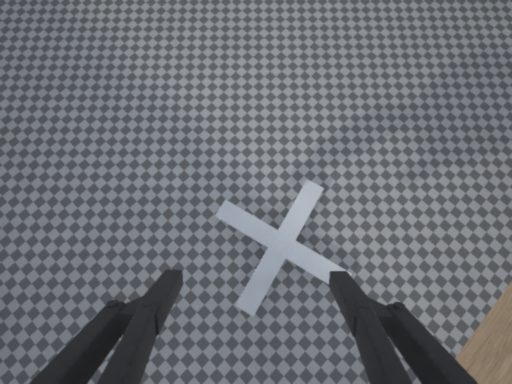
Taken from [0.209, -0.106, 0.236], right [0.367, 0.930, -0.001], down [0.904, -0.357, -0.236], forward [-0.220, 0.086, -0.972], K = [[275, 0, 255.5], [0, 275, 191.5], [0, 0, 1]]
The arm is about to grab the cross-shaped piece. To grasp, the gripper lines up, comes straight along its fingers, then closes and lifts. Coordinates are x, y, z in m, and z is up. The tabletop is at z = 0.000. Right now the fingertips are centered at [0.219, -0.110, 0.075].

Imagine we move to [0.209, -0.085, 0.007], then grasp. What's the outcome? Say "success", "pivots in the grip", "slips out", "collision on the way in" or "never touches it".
success
